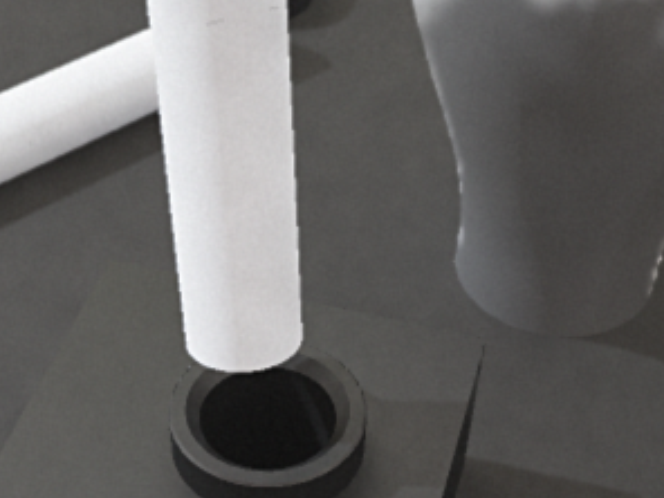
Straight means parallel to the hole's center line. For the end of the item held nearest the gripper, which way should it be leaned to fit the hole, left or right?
right
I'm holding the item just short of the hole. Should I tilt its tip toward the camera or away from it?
Away from the camera.
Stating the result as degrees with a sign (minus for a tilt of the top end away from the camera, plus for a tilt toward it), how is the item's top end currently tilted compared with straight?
-12°
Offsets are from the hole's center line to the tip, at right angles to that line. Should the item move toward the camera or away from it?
toward
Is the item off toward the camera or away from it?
away
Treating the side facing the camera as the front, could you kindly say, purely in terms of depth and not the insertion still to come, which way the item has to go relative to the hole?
Toward the front
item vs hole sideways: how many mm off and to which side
3 mm, left
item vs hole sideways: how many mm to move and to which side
3 mm, right
